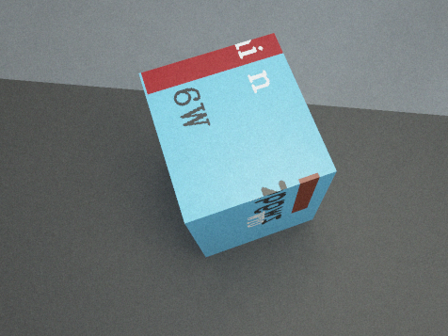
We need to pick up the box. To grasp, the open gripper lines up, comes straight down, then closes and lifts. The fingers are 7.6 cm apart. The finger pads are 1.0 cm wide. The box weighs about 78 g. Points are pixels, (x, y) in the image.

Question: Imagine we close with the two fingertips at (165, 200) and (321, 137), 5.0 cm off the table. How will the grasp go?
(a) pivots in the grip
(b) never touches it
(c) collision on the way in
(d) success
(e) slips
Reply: d
